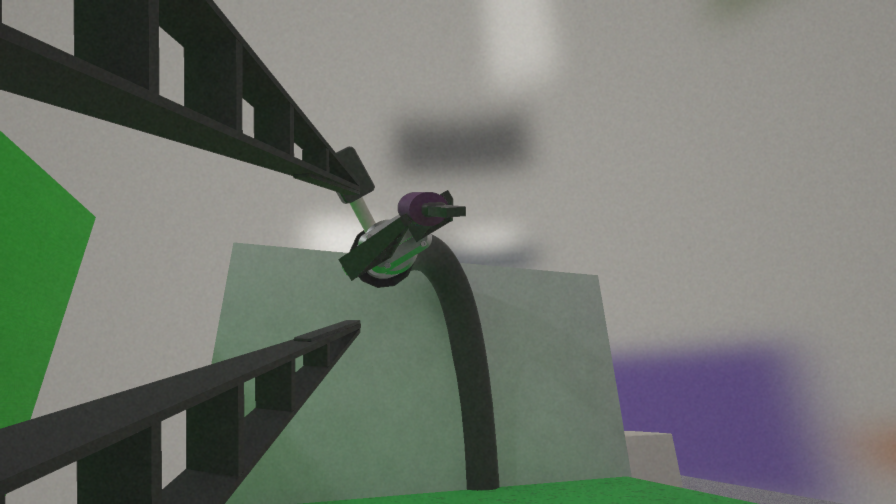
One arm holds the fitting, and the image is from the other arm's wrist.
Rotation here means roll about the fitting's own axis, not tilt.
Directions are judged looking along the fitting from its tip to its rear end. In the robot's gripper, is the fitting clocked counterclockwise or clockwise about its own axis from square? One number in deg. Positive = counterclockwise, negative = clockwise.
-25
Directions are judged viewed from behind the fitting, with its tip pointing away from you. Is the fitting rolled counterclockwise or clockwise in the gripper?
Counterclockwise
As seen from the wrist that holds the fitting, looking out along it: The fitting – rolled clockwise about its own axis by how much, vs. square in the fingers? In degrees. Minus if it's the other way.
-25
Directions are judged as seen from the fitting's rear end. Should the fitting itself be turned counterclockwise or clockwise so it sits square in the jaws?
Clockwise
